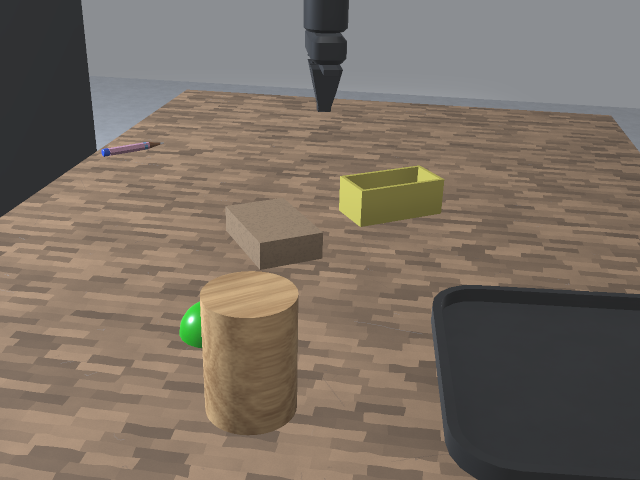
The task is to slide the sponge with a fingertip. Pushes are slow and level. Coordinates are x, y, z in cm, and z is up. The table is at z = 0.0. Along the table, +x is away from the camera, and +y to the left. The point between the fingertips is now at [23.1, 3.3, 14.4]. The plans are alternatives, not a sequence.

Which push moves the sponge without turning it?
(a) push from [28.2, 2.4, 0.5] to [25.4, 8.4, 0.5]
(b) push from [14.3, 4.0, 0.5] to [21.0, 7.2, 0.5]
(b)

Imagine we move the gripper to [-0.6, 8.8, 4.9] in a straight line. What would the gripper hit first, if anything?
The cylinder

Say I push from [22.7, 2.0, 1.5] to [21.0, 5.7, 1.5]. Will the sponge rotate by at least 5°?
Yes

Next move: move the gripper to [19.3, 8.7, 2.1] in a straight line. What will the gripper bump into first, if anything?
The sponge

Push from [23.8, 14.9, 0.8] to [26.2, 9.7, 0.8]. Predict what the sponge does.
It slides, and turns clockwise by about 30° (seen from above).

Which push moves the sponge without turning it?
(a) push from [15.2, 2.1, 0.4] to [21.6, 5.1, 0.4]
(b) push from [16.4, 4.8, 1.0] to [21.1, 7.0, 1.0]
(b)

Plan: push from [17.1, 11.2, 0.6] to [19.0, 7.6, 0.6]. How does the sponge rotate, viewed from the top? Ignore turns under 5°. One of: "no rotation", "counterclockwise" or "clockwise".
counterclockwise

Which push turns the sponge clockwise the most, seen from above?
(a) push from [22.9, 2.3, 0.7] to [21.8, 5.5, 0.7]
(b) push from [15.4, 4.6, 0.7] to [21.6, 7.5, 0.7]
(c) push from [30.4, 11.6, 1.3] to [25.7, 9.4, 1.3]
(a)
